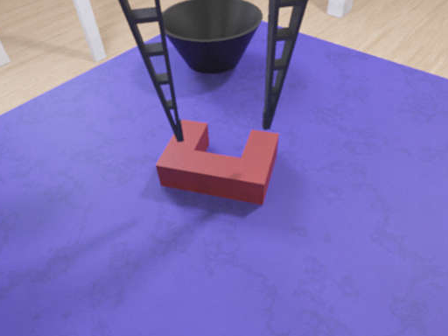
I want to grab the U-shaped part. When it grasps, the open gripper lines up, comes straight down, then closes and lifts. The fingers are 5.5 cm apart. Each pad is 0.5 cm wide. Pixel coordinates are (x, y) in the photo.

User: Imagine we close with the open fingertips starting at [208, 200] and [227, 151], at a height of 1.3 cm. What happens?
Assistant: It's held firmly, and lifts cleanly.
